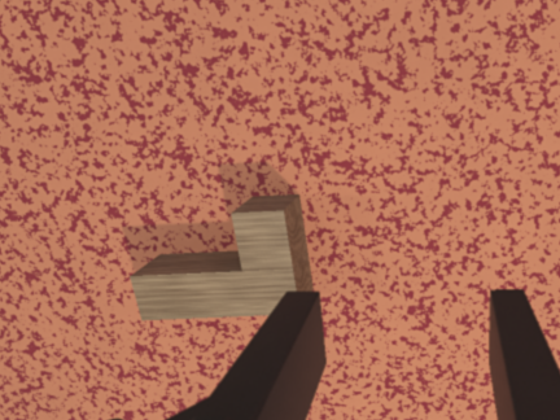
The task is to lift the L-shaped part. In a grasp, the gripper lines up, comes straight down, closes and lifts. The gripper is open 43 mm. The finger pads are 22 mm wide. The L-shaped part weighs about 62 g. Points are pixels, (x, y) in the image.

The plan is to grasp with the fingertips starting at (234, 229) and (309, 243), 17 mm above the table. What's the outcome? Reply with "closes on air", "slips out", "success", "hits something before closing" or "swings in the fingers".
success
